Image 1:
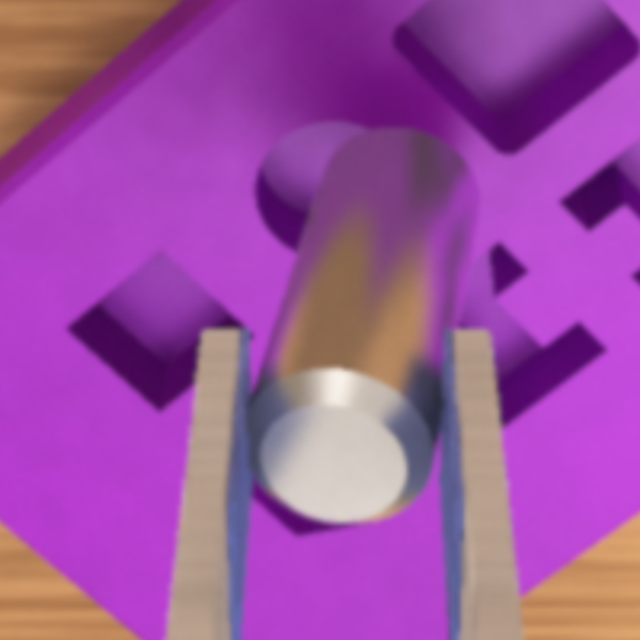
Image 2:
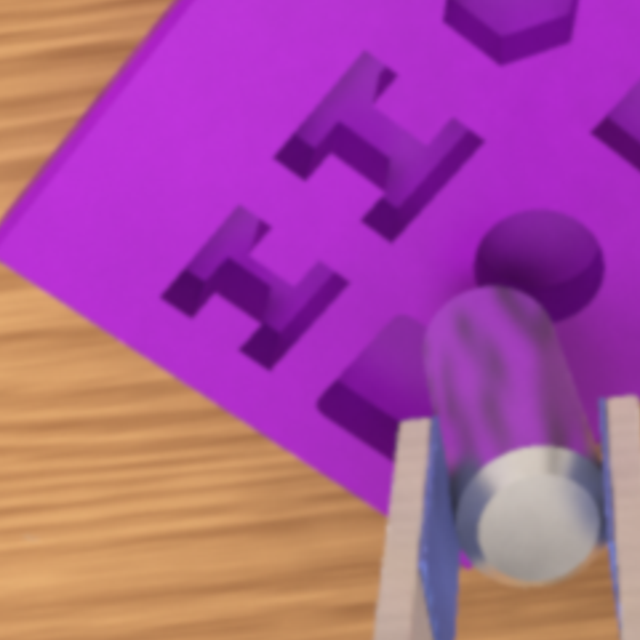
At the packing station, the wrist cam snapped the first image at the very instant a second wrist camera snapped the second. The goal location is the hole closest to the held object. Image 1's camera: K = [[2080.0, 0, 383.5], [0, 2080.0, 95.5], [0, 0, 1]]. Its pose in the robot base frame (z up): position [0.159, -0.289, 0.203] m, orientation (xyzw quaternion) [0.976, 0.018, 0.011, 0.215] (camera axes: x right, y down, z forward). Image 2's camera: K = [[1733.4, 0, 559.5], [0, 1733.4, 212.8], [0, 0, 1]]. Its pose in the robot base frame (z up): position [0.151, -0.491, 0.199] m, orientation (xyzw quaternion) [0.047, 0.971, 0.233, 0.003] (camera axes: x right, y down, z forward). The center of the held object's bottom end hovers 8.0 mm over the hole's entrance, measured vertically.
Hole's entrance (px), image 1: (333, 192)
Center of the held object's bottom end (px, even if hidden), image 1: (402, 187)
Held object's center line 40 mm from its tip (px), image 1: (339, 439)
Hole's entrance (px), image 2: (539, 267)
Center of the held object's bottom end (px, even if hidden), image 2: (487, 340)
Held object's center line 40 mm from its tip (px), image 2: (534, 512)
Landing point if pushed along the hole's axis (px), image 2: (489, 307)
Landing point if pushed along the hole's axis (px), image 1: (400, 151)

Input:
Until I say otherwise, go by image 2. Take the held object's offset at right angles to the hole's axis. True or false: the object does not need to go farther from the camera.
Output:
True

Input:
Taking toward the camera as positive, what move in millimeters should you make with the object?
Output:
6 mm

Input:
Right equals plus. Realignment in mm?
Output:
6 mm

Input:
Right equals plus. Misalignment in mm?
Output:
-6 mm

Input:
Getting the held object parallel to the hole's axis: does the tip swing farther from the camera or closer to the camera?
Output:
Closer

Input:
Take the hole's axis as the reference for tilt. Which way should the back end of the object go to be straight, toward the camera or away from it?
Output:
Away from the camera, by 6°.

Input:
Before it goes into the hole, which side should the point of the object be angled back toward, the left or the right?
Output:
It should be angled back toward the right.

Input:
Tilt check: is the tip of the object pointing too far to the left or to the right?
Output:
left

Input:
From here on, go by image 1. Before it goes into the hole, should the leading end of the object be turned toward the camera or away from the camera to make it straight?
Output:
away

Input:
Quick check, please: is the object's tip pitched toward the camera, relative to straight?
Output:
Yes

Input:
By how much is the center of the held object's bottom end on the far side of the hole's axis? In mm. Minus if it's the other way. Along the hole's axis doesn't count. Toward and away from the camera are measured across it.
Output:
-5
